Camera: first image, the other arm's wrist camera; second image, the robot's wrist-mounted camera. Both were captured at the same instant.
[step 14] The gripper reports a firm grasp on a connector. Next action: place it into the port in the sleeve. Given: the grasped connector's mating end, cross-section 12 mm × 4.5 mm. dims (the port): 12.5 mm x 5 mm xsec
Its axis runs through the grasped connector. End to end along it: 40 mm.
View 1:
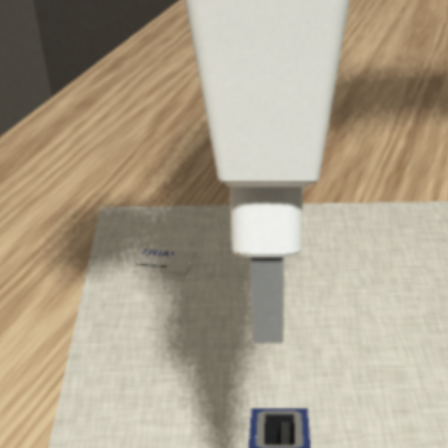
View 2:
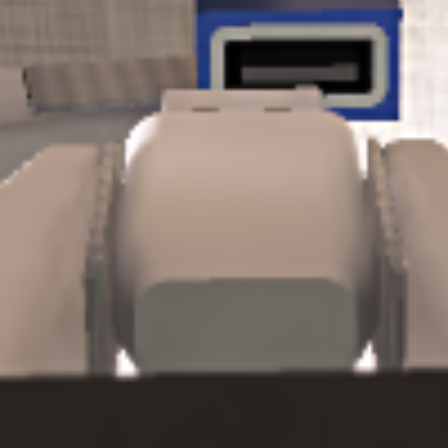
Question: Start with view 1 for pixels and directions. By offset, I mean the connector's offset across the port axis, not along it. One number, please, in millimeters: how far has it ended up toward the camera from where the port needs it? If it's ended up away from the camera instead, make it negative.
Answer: +4.9 mm
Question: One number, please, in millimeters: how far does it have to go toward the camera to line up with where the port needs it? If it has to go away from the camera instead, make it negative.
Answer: -4.9 mm
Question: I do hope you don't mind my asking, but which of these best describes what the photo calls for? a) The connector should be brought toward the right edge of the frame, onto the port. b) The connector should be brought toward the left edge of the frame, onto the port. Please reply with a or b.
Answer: a
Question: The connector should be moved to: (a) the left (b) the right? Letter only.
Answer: b
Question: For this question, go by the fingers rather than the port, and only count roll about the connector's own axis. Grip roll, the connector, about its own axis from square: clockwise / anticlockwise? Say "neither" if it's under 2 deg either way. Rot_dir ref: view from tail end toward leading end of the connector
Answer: neither
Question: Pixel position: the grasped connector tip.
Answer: (268, 330)
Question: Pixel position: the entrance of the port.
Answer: (279, 428)
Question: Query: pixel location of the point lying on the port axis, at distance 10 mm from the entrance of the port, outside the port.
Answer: (279, 370)
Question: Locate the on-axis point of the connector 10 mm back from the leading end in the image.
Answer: (267, 259)
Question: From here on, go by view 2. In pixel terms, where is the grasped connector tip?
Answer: (242, 116)
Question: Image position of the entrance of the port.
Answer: (299, 66)
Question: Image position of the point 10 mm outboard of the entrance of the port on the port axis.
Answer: (302, 104)
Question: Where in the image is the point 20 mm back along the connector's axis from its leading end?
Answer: (243, 212)
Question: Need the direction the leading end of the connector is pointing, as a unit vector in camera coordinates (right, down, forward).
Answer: [-0.02, -0.39, 0.92]
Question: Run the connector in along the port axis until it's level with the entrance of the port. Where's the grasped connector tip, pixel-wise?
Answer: (240, 49)
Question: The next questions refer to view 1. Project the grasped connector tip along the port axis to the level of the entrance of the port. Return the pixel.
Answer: (269, 441)
